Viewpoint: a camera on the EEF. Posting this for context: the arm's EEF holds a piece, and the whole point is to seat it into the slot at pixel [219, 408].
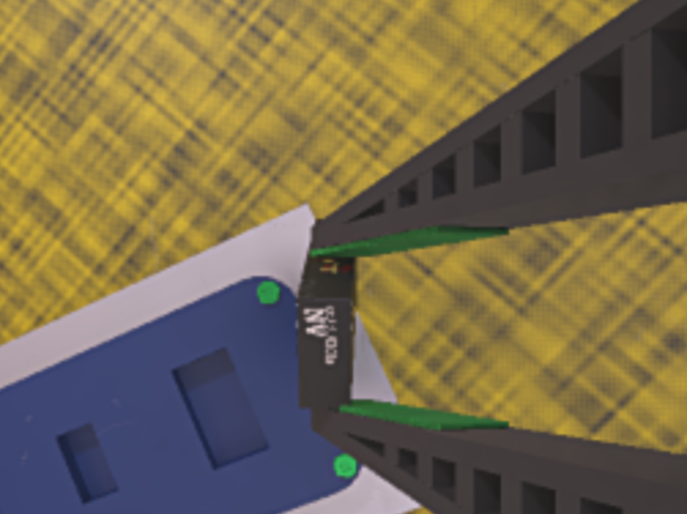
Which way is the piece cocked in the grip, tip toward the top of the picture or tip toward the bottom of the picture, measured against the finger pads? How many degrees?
23° up
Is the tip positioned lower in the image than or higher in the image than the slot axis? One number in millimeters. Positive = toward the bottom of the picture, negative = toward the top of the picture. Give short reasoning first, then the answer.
Tip at (336, 263), slot at (219, 408)
Gap along the axis ≈ 14.0 mm
Pushed straight in, it lands at (336, 267)
Its miss has a component of 142.2 px toward the top of the picture
Scale that way ≈ 4.17 px/mm
Offset = 142.2 / 4.17 = 34.1 mm
=> -34.1
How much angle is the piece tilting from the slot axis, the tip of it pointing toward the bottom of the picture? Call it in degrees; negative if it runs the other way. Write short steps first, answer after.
Tip at (336, 263)
30 mm back along its center line: (329, 313)
If it were straight, that would be at (336, 252)
The difference has a component of 60.8 px toward the bottom of the picture
At about 5.45 px/mm, that's 60.8 / 5.45 = 11.2 mm
Its rear end leans asin(11.2 / 30) = 22° that way, so its tip points toward the top of the picture
=> -22
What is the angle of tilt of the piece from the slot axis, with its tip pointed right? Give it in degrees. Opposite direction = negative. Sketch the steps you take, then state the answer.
Tip at (336, 263)
30 mm back along its center line: (329, 313)
If it were straight, that would be at (336, 252)
The difference has a component of 6.6 px left
At about 5.63 px/mm, that's 6.6 / 5.63 = 1.2 mm
Its rear end leans asin(1.2 / 30) = 2° that way, so its tip points right
=> 2
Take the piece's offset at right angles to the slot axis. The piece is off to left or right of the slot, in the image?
Right
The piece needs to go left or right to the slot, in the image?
Left
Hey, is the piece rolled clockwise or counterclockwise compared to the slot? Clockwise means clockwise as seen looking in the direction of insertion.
Clockwise
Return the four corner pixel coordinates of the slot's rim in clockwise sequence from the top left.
(170, 370), (225, 346), (270, 448), (213, 470)
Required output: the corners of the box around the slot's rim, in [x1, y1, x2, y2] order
[170, 346, 270, 470]
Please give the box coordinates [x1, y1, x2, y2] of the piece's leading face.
[315, 217, 357, 306]
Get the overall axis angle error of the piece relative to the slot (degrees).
22
